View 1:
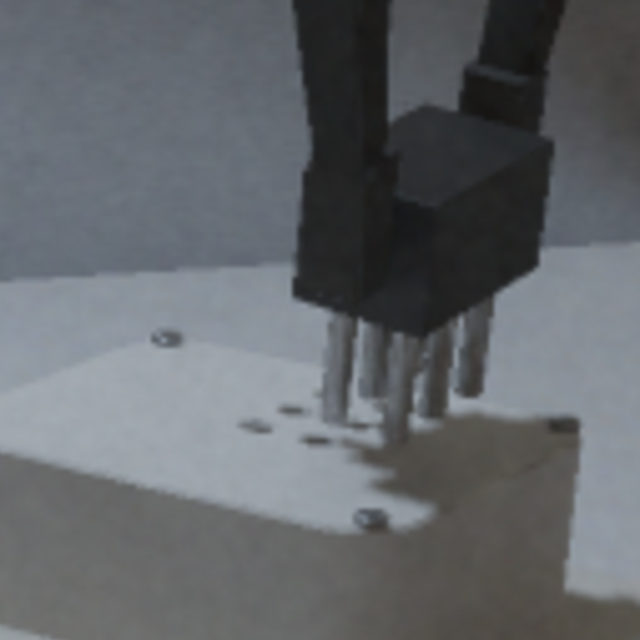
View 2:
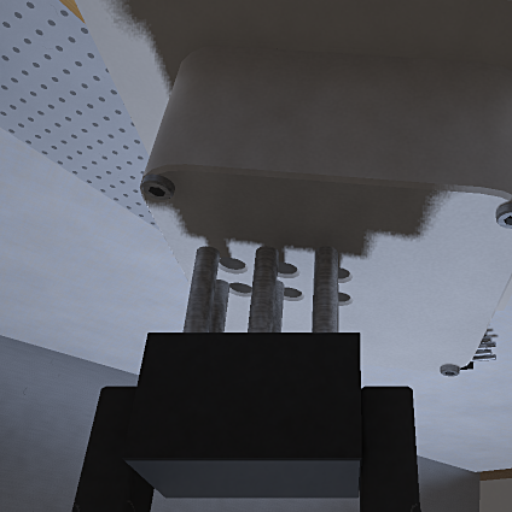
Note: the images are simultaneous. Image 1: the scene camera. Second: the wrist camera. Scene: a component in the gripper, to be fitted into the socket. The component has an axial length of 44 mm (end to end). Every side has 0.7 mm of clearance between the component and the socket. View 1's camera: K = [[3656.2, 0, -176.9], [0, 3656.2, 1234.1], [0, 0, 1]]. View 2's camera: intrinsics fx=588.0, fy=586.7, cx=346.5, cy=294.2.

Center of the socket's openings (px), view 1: [326, 416]
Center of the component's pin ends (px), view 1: [401, 405]
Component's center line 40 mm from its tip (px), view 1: [428, 178]
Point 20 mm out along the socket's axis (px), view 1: [336, 300]
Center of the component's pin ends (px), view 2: [270, 269]
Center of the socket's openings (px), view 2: [286, 282]
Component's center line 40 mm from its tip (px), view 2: [254, 456]
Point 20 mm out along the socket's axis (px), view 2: [272, 362]
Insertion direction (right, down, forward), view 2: [0.11, -0.89, 0.45]
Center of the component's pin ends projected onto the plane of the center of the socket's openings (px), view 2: [274, 252]
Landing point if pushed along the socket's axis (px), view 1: [399, 430]
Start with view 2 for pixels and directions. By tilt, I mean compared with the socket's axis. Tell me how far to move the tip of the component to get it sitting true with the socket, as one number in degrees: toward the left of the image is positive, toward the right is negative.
-5°
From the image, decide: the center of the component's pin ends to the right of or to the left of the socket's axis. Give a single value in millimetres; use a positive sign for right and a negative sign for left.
-4.0
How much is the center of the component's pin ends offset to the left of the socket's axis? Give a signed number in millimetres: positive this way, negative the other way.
4.0
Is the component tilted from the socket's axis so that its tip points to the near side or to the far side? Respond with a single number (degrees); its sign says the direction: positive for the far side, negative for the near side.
6
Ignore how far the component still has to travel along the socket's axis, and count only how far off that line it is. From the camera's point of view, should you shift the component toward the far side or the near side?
The far side
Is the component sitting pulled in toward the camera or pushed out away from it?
Pulled in toward the camera, 13.0 mm.
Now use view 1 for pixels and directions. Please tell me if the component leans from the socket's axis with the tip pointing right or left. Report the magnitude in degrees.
Left, 1°
